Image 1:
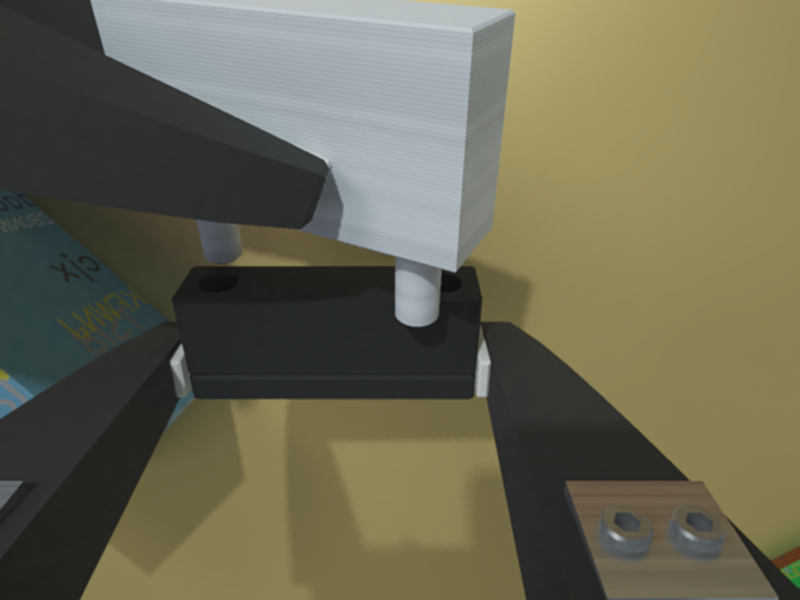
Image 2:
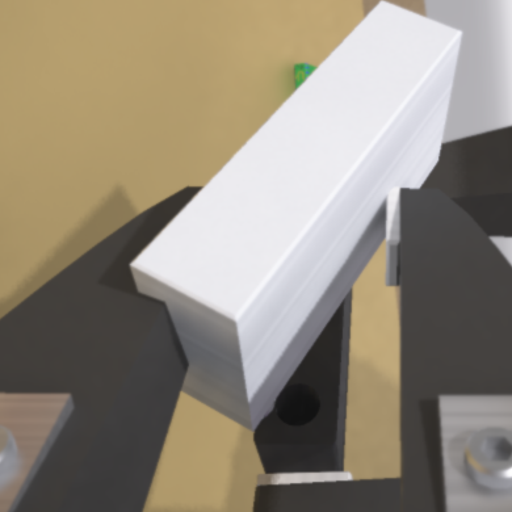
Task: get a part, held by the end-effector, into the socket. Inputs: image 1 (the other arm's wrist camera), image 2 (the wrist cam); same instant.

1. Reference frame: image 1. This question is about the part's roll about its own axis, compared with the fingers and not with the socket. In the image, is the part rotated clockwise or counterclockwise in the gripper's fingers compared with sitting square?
clockwise
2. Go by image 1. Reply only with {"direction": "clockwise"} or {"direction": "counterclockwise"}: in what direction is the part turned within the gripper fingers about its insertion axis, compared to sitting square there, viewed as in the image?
{"direction": "clockwise"}
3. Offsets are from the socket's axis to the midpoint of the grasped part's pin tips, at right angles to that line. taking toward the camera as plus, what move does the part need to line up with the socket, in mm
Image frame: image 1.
-2 mm
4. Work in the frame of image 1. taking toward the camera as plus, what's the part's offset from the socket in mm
+2 mm
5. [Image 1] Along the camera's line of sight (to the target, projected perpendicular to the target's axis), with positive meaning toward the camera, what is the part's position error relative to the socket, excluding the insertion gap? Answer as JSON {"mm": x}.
{"mm": 2}
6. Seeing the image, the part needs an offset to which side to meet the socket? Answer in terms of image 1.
The right
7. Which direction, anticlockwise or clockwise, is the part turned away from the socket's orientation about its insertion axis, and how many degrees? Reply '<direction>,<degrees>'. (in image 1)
clockwise,27.4
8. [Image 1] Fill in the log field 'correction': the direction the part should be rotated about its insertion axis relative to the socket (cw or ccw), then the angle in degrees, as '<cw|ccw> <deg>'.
ccw 27.4
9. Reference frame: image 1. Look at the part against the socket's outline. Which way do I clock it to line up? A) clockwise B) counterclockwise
B
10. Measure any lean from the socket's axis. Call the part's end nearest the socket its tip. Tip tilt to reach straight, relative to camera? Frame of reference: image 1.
4.4° toward the camera.
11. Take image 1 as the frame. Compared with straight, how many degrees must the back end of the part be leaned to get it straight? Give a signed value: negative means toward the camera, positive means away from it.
+4.4°
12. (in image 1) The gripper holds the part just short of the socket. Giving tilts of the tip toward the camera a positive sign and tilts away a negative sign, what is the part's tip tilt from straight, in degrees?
-4.4°
